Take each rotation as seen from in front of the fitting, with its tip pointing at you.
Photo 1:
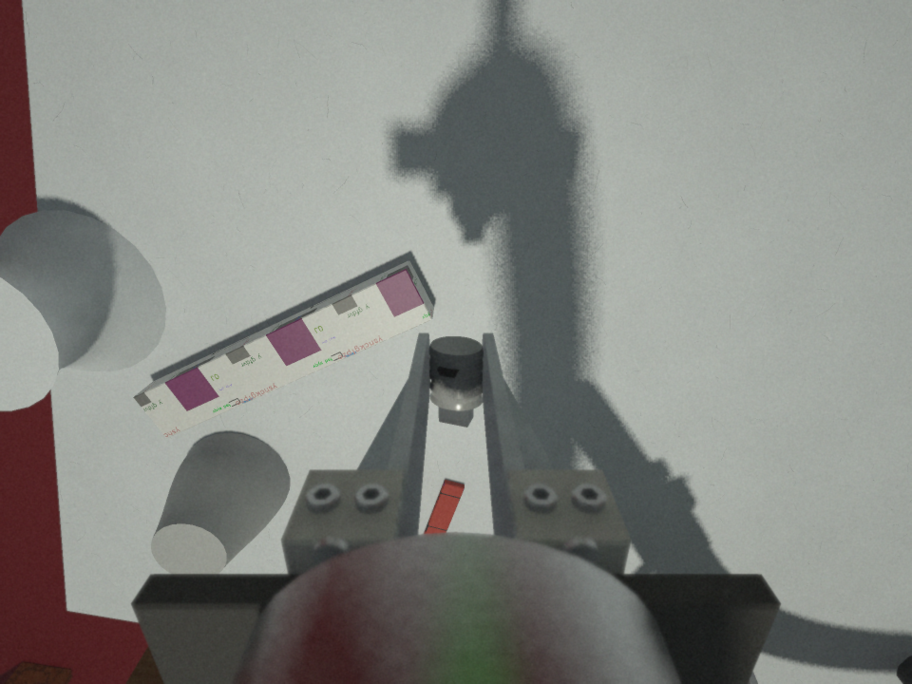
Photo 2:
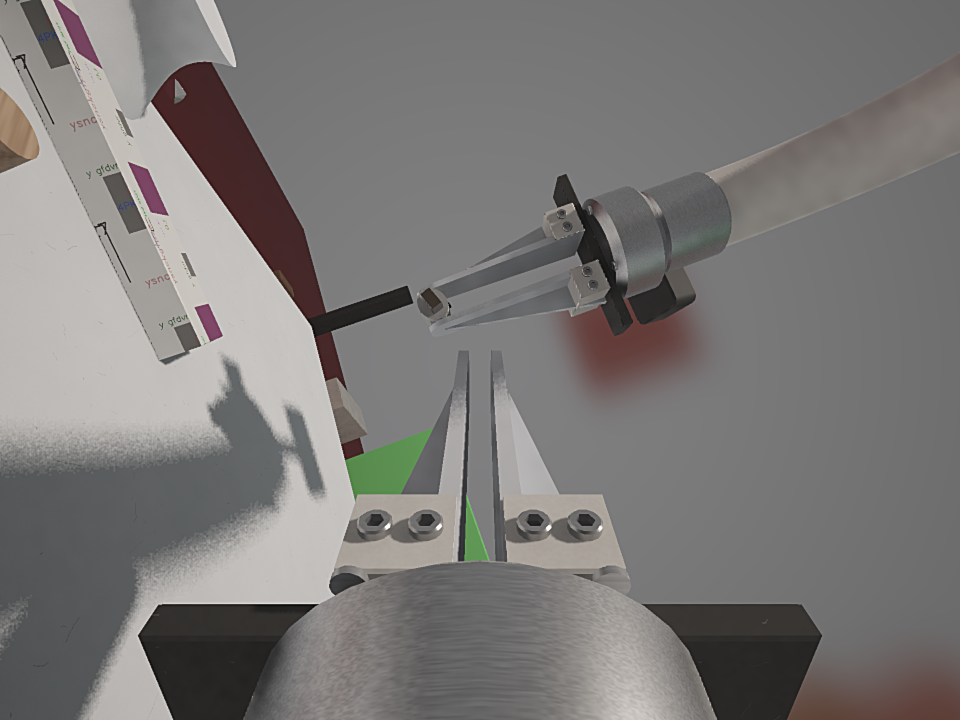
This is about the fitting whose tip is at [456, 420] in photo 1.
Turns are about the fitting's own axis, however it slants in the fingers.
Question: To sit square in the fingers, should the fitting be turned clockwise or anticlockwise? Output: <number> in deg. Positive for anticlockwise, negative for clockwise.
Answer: -19
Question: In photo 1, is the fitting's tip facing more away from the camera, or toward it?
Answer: Away
